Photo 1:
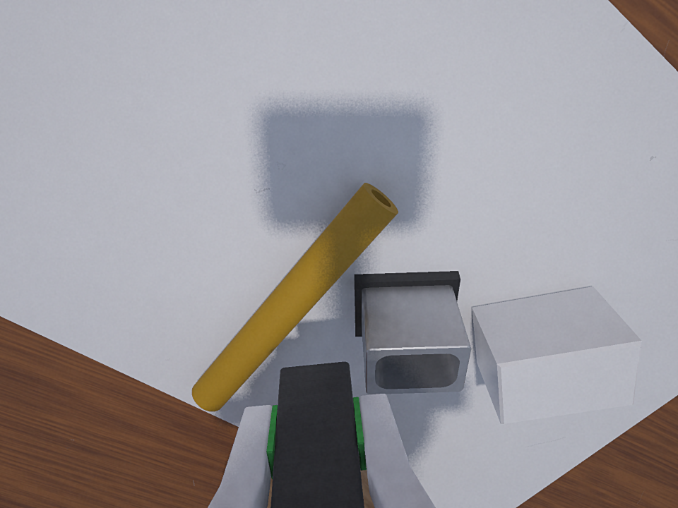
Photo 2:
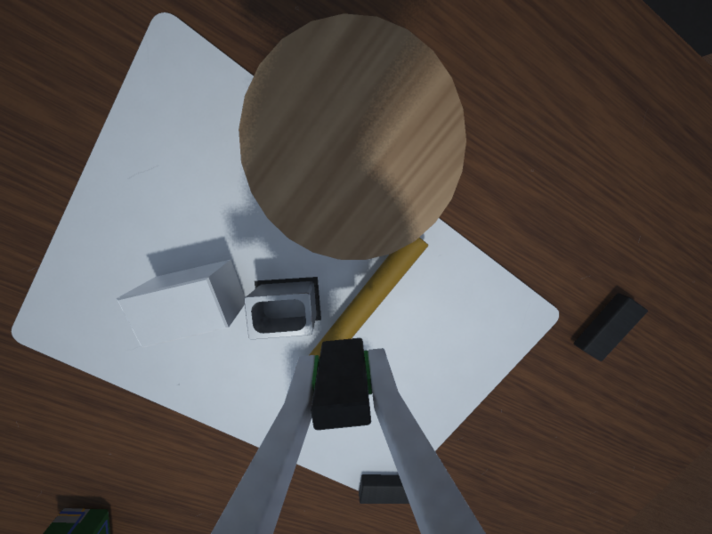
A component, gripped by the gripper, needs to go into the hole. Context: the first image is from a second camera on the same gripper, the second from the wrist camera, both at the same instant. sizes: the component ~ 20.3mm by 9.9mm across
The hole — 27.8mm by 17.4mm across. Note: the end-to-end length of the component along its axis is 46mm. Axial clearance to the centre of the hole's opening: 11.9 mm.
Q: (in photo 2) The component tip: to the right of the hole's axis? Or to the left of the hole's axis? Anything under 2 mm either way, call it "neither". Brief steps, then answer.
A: Tip at (343, 347), hole at (278, 316)
Gap along the axis ≈ 11.9 mm
Pushed straight in, it lands at (342, 338)
Its miss has a component of 66.8 px right
Scale that way ≈ 1.89 px/mm
Offset = 66.8 / 1.89 = 35.3 mm
So: Right

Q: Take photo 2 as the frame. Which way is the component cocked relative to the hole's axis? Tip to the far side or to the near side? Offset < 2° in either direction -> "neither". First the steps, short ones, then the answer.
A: Tip at (343, 347)
30 mm back along its center line: (342, 386)
If it were straight, that would be at (345, 380)
The difference has a component of 7.4 px to the far side
At about 2.37 px/mm, that's 7.4 / 2.37 = 3.1 mm
Its back end leans asin(3.1 / 30) = 6° that way, so its tip points to the near side
So: Near side

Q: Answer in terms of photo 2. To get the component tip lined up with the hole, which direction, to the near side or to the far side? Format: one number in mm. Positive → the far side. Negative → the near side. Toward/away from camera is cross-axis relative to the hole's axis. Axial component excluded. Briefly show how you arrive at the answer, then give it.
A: Photo 2: tip at (343, 347), hole at (278, 316)
Photo 1: tip at (315, 374), hole at (416, 372)
Let g be the gap along the axis, d the offset away from photo 2's camera, and s the offset to the right in photo 2
s ≈ 35.3 mm
In photo 2 it looks -1.7 mm out along the axis: 0.36 g + 0.89 d - 0.29 s = -1.7
In photo 1 it looks -3.4 mm out along the axis: 0.78 g - 0.56 d - 0.28 s = -3.4
Solving: g = 11.8 mm, d = 4.8 mm
So: -4.8

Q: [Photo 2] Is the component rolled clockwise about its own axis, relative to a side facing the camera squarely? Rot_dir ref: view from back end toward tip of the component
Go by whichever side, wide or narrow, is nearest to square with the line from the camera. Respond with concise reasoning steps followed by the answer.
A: Across its tip, its midline runs from (324, 349) to (361, 345)
Square to the camera, that would run from (324, 347) to (361, 347)
So it's rolled about 7° counterclockwise
So: No

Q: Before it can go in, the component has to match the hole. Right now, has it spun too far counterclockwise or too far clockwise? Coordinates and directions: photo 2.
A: counterclockwise

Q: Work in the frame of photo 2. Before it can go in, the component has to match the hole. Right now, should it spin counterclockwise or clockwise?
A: clockwise
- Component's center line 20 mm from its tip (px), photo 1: (317, 431)
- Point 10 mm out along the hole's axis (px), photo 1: (421, 397)
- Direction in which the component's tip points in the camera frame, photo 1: [-0.06, -0.52, 0.85]
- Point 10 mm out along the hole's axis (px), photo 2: (274, 323)
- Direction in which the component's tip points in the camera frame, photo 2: [-0.03, -0.25, 0.97]
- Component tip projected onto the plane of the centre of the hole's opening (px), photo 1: (316, 344)

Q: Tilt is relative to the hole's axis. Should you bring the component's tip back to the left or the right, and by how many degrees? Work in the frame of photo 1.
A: The right, 3°

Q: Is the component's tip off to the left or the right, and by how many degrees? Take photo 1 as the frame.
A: The left, 3°
